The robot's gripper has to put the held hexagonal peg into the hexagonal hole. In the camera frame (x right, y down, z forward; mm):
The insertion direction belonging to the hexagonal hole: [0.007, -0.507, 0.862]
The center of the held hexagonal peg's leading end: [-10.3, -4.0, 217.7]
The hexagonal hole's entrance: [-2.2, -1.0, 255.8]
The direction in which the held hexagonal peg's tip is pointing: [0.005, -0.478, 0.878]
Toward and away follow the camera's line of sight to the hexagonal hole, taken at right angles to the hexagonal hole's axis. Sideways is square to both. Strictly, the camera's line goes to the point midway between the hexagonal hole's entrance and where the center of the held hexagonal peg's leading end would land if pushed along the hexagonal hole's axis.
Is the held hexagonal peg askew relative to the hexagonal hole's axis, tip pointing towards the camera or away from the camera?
Away

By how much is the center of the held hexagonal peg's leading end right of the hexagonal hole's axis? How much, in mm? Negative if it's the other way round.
-9

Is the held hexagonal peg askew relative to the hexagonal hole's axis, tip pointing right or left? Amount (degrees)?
0 deg

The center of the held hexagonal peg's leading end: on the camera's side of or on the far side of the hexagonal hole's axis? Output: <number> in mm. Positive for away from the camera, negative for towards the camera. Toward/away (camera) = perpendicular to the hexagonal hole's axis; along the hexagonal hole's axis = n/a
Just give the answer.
-21
